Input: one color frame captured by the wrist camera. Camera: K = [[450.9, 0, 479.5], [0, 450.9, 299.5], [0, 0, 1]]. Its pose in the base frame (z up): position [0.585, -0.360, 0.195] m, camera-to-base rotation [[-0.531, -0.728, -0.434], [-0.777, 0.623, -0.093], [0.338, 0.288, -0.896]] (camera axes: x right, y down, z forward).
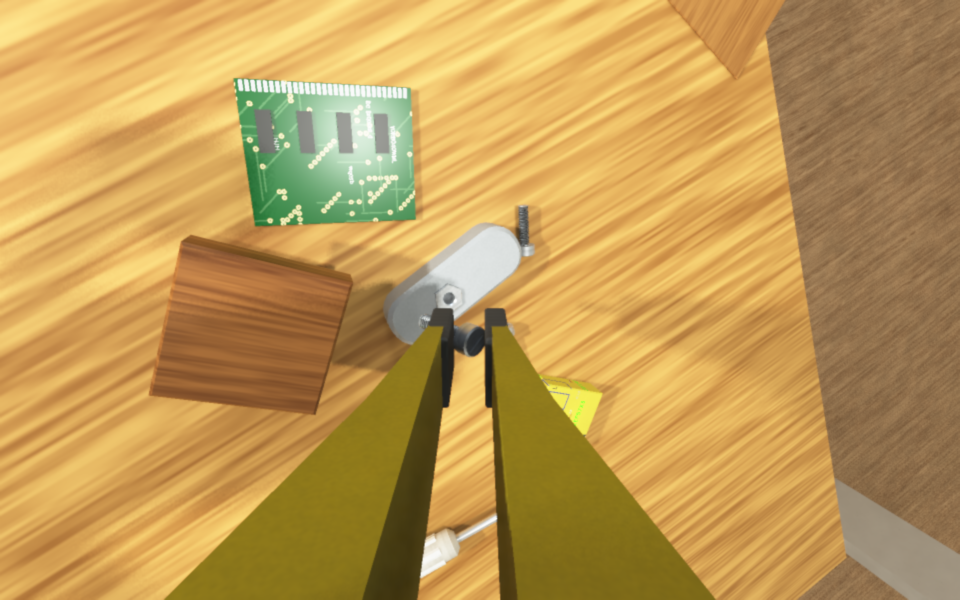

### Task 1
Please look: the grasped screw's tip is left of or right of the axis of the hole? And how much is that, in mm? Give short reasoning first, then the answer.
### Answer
Tip at [424, 321], hole at [449, 299]
Gap along the axis ≈ 43.7 mm
Pushed straight in, it lands at [399, 285]
Its miss has a component of 49.1 px left
Scale that way ≈ 2.35 px/mm
Offset = 49.1 / 2.35 = 20.9 mm
=> 20.9 mm left
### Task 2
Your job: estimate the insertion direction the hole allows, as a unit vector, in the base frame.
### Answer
[0.00, 0.00, -1.00]
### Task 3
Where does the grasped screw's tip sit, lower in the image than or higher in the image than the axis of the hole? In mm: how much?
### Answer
7.9 mm higher
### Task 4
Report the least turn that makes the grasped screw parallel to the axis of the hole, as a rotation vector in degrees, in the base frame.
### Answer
[-22, 18, 0]
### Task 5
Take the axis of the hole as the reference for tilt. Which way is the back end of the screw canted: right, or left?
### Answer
It's canted right.
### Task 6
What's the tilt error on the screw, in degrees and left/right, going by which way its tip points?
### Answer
28° left
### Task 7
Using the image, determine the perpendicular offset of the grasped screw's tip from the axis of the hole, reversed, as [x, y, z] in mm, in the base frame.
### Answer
[-18.3, -12.8, 0.0]
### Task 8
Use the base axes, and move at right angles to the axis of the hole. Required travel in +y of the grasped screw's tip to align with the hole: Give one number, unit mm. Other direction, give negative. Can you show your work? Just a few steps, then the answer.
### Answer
Move right ≈ 20.9 mm, along [-0.56, -0.83, 0.00]
Move down in the image ≈ 7.9 mm, along [-0.83, 0.56, 0.00]
y: 20.9 × -0.83 + 7.9 × 0.56 = -12.9 mm
=> -12.9
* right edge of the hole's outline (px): [455, 298]
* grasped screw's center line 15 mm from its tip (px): [456, 334]
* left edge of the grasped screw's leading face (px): [418, 323]
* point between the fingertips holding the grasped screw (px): [469, 338]
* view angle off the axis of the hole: 23°
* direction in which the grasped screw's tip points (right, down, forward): [-0.74, -0.24, 0.63]
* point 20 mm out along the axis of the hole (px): [463, 313]
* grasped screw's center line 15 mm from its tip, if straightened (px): [435, 337]
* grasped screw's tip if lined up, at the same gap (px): [484, 335]
